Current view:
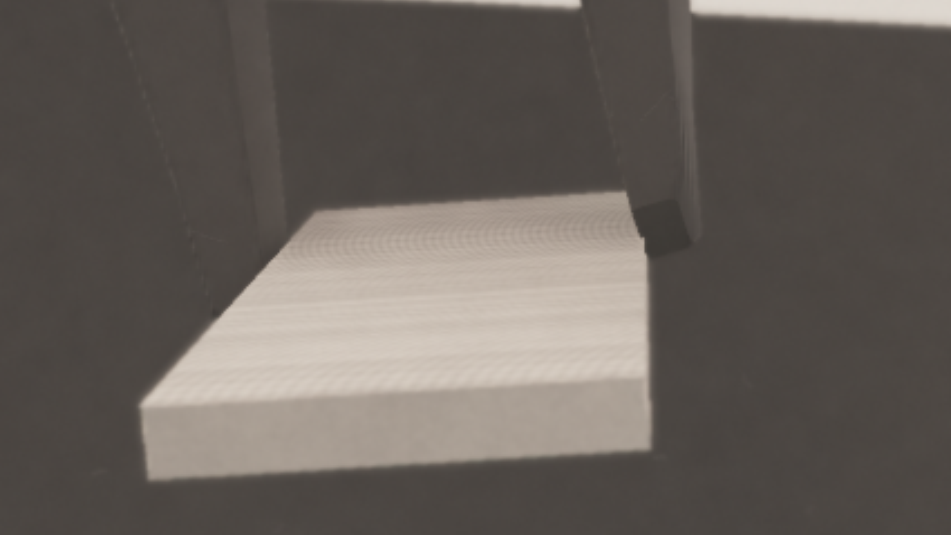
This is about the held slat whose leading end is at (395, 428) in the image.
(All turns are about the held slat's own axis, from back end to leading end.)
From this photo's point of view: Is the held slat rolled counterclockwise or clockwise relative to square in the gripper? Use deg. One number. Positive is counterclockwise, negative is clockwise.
-12.6
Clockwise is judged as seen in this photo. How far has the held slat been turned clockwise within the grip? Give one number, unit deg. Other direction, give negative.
12.6
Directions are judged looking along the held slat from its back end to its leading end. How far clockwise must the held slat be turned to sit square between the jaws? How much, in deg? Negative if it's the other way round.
12.6
